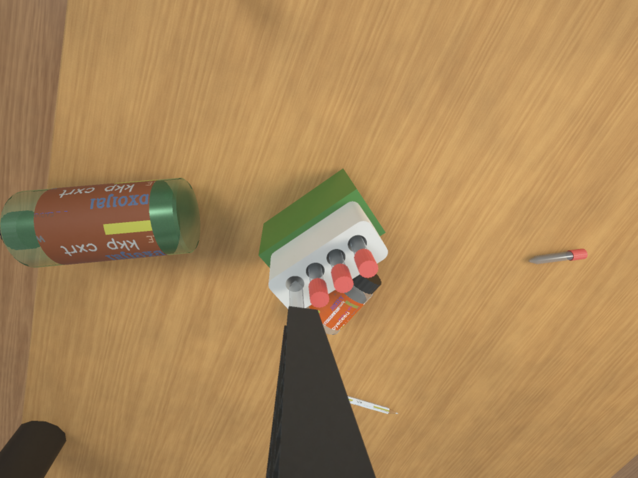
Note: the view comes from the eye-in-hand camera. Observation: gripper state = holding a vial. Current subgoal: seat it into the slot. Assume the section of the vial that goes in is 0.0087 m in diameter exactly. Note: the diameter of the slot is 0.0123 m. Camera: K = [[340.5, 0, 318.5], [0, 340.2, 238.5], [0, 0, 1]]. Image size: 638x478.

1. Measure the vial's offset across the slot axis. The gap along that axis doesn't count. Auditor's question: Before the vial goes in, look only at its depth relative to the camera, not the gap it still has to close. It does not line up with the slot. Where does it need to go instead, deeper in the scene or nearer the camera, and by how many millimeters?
Deeper in the scene, 1.5 mm
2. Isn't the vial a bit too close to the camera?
Yes
